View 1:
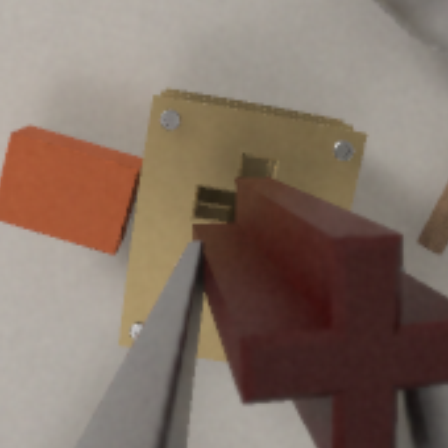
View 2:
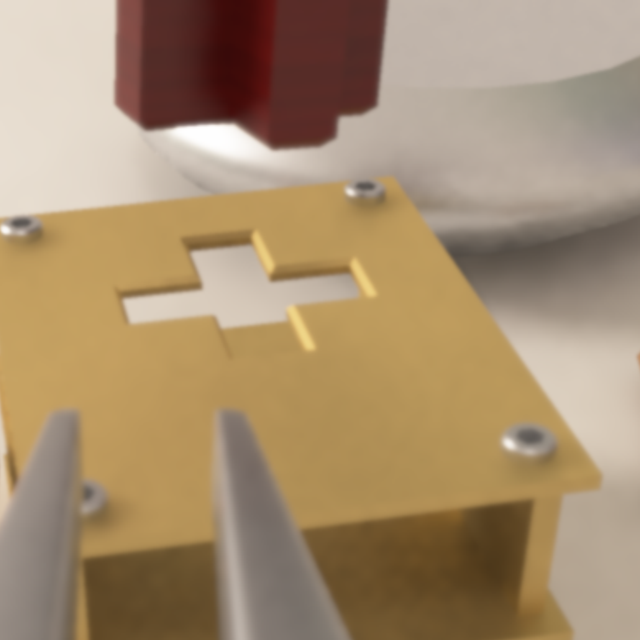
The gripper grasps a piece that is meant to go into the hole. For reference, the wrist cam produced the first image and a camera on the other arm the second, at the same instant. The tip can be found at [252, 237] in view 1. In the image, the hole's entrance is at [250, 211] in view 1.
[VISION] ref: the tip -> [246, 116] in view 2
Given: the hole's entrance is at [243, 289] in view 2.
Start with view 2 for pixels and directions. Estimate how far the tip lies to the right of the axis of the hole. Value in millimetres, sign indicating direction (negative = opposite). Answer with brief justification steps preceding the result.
Tip at [246, 116], hole at [243, 289]
Gap along the axis ≈ 22.1 mm
Pushed straight in, it lands at [245, 293]
Its miss has a component of 1.8 px to the right
Scale that way ≈ 8.44 px/mm
Offset = 1.8 / 8.44 = 0.2 mm
=> 0.2
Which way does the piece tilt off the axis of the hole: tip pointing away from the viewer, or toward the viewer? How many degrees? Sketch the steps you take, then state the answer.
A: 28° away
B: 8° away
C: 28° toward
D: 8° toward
Tip at [246, 116]
10 mm back along its center line: [251, 23]
If it were straight, that would be at [246, 26]
The difference has a component of 4.5 px away from the viewer
At about 3.3 px/mm, that's 4.5 / 3.3 = 1.4 mm
Its rear end leans asin(1.4 / 10) = 8° that way, so its tip points toward the viewer
=> D
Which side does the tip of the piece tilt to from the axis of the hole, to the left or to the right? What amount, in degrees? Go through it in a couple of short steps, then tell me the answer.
Tip at [246, 116]
10 mm back along its center line: [251, 23]
If it were straight, that would be at [246, 26]
The difference has a component of 5.3 px to the right
At about 9.46 px/mm, that's 5.3 / 9.46 = 0.6 mm
Its rear end leans asin(0.6 / 10) = 3° that way, so its tip points to the left
=> Left, 3°
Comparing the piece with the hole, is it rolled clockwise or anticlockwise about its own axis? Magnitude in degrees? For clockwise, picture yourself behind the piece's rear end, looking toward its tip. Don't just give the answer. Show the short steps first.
Across its tip, its midline runs from [136, 124] to [350, 109]
Matched to the hole, that would run from [130, 118] to [358, 114]
So it's rolled about 11° anticlockwise
=> Anticlockwise, 11°
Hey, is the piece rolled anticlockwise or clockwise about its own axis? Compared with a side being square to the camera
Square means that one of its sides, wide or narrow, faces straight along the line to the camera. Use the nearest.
Anticlockwise
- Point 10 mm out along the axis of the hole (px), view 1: [251, 220]
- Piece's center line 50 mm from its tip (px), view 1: [296, 285]
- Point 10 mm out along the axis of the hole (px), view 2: [243, 212]
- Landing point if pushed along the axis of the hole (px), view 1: [249, 215]
